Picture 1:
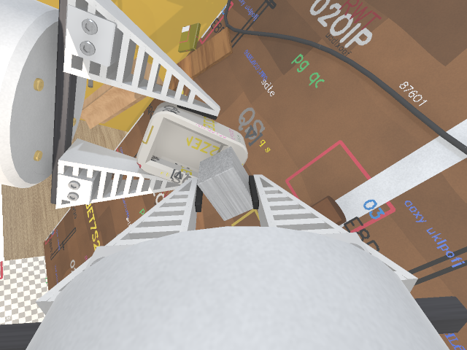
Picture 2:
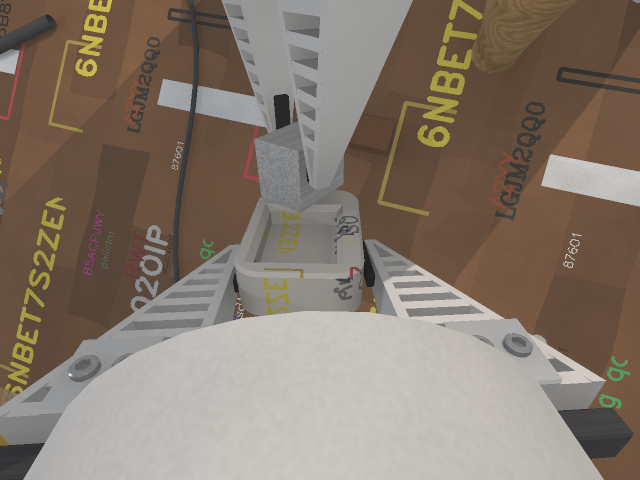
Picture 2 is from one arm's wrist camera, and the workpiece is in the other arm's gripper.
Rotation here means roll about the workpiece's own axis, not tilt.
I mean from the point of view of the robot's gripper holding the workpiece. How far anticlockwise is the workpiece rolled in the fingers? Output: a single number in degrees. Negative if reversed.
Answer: 26.4

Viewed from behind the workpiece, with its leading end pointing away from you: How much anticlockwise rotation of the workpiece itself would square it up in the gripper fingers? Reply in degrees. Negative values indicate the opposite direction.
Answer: -26.4

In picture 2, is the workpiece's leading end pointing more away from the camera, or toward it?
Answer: Away

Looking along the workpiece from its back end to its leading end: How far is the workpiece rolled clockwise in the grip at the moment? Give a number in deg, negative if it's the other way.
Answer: -26.4

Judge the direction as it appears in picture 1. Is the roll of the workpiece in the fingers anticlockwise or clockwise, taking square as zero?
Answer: Anticlockwise
